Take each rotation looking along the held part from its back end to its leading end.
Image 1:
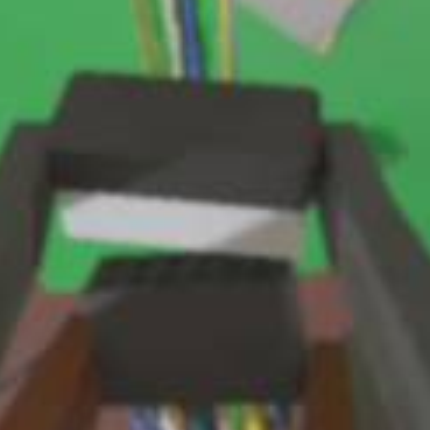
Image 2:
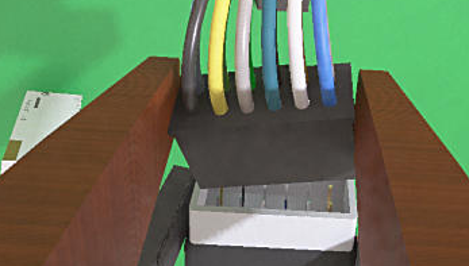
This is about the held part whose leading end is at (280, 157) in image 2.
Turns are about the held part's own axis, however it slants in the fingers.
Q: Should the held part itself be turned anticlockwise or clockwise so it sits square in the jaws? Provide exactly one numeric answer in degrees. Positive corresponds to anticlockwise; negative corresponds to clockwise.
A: -2
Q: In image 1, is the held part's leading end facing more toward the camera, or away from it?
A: Toward
